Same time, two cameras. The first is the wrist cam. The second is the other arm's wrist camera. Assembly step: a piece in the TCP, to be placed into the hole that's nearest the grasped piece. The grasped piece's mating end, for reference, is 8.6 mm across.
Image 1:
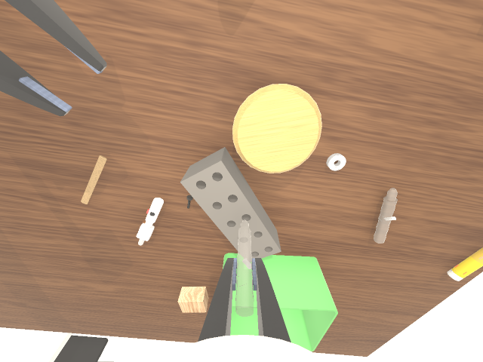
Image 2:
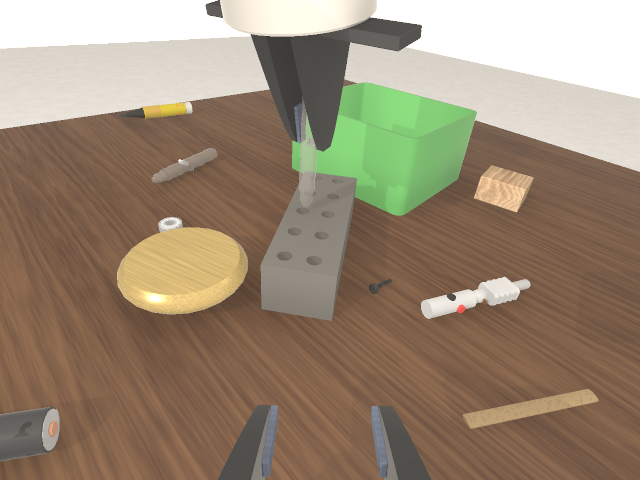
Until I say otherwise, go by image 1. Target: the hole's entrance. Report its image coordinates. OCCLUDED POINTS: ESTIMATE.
(246, 217)
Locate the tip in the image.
(244, 221)
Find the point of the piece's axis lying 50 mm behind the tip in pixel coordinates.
(244, 265)
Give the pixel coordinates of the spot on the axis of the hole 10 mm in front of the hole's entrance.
(246, 224)
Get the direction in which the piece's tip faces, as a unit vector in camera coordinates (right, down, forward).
[0.01, -0.50, 0.86]
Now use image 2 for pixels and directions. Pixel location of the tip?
(305, 206)
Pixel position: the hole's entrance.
(302, 210)
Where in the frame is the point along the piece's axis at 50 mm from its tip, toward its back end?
(309, 138)
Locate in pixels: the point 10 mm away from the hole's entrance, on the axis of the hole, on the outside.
(303, 198)
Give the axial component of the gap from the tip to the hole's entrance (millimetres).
4 mm
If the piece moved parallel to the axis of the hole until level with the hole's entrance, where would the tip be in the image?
(305, 211)
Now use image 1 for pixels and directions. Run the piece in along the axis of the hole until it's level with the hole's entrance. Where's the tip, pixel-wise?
(244, 218)
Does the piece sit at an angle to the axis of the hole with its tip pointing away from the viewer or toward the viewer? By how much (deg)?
0 degrees
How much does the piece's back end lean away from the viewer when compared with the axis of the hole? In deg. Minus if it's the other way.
0
